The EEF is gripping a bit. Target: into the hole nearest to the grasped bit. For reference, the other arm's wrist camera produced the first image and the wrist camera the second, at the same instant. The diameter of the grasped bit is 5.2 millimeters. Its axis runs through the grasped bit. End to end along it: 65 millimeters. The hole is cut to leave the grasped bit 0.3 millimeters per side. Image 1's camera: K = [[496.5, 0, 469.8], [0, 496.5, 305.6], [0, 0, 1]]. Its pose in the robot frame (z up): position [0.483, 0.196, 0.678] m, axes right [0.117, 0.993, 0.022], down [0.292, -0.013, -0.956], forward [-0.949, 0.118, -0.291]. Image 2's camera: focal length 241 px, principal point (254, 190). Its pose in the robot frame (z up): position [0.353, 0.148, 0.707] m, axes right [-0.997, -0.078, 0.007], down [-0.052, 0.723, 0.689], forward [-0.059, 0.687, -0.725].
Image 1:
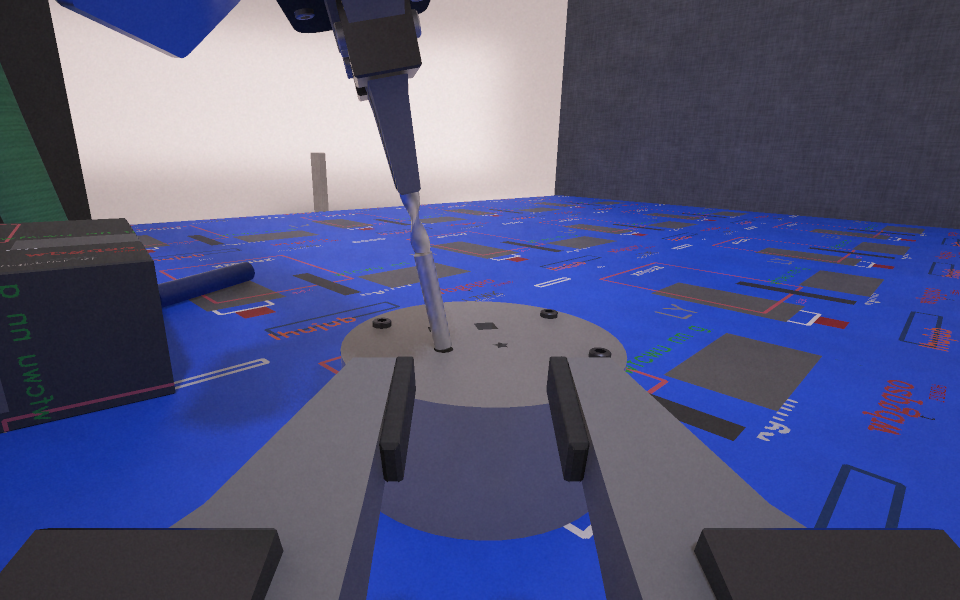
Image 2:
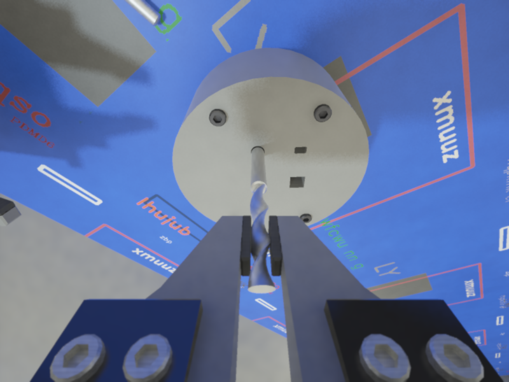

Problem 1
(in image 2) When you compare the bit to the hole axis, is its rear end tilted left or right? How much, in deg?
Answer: 0°

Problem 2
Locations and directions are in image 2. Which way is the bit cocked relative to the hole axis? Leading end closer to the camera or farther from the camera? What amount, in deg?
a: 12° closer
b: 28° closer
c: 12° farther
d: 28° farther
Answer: c

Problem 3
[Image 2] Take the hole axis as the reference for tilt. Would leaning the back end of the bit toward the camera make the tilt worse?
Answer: Yes
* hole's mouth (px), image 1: (443, 349)
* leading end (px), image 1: (443, 347)
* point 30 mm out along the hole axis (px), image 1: (444, 248)
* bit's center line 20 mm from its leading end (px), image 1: (429, 283)
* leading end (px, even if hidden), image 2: (257, 152)
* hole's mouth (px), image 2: (257, 151)
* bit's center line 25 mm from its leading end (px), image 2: (258, 182)
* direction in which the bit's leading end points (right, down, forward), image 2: [0.00, -0.52, 0.85]
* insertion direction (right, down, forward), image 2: [-0.01, -0.69, 0.72]
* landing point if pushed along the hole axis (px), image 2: (257, 152)
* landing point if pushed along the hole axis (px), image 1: (443, 349)
